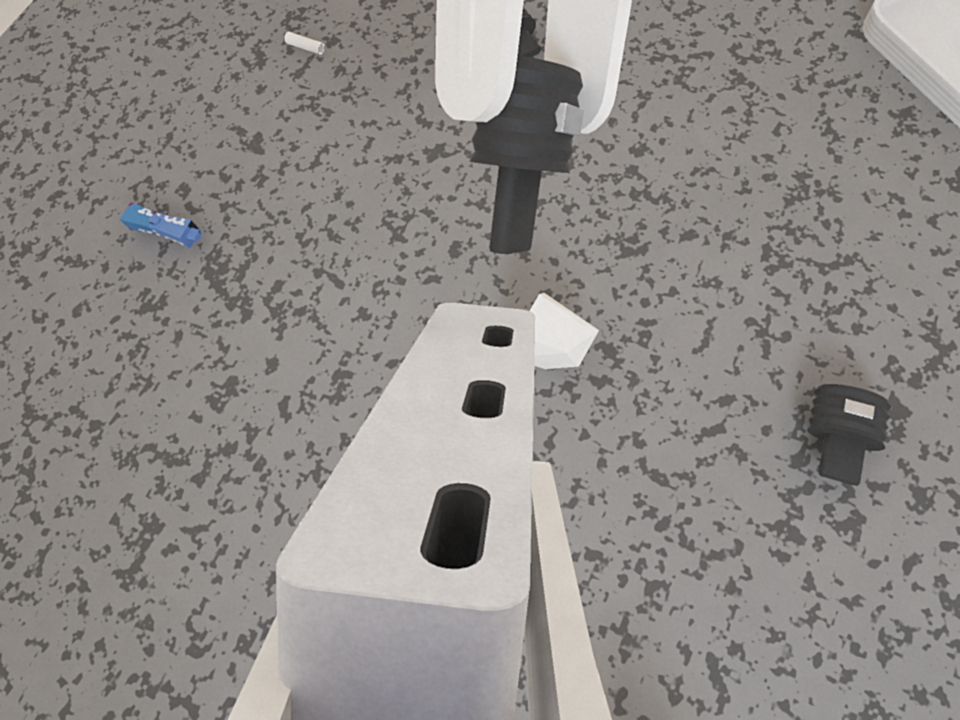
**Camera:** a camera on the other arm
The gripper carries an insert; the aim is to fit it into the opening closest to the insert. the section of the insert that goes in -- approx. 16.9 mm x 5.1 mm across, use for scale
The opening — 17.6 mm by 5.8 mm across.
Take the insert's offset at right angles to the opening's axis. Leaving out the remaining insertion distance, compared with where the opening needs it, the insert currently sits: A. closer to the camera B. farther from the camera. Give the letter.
B
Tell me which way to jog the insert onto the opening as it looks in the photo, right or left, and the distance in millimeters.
Left, 1 millimeter
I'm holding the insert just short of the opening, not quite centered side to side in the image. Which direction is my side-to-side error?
Rightward.
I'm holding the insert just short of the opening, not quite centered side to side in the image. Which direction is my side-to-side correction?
Leftward.
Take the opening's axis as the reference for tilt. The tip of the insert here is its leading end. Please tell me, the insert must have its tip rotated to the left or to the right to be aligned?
To the right.
